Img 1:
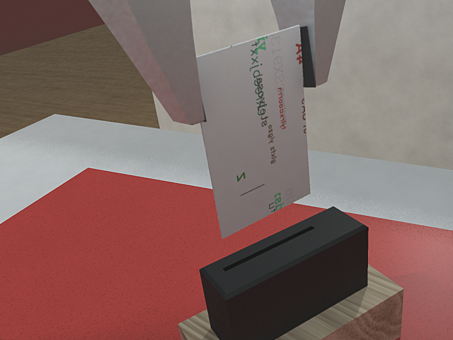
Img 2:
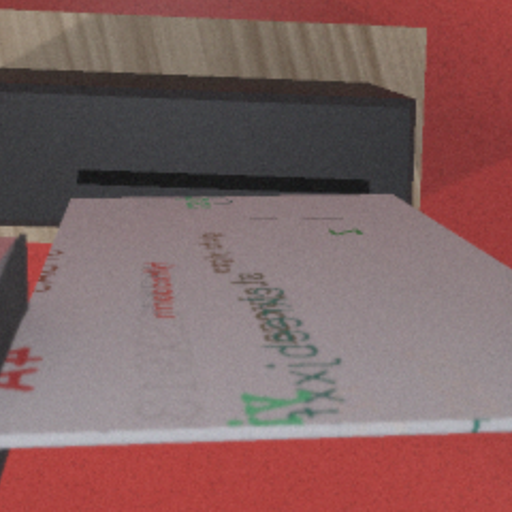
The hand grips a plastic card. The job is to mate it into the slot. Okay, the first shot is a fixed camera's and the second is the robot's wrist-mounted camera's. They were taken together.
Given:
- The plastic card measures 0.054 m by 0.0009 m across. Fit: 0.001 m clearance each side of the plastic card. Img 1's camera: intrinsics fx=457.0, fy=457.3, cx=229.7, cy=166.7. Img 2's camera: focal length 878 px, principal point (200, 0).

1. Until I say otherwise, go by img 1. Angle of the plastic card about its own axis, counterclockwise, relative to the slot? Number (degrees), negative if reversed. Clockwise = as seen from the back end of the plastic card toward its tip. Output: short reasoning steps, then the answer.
Across its tip, its midline runs from (224, 237) to (307, 194)
Matched to the slot, that would run from (223, 236) to (309, 195)
So it's rolled about 2° counterclockwise
=> 2

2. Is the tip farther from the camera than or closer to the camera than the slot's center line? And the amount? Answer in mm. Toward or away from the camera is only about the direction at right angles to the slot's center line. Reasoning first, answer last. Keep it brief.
Tip at (268, 215), slot at (270, 247)
Gap along the axis ≈ 20.7 mm
Pushed straight in, it lands at (271, 248)
Its miss has a component of 1.3 px closer to the camera
Scale that way ≈ 1.21 px/mm
Offset = 1.3 / 1.21 = 1.1 mm
=> 1.1 mm closer

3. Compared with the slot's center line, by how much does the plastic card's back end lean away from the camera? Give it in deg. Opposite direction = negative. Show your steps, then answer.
If it were straight, the plastic card would be seen about 56° from end-on
It's seen about 54° from end-on
Its back end leans 56 - 54 = 2° closer to the camera, so its tip points farther from the camera
=> -2
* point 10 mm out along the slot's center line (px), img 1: (268, 231)
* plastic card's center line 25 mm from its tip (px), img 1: (263, 171)
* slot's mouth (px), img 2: (224, 182)
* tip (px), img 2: (233, 198)
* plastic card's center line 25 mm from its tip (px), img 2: (253, 232)
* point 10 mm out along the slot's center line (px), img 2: (228, 192)
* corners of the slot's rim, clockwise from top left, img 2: (77, 169), (370, 179), (369, 194), (77, 184)
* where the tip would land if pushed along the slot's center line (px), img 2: (225, 175)

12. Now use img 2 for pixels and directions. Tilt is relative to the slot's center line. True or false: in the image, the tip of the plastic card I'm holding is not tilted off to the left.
False

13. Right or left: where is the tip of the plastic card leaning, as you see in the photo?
left
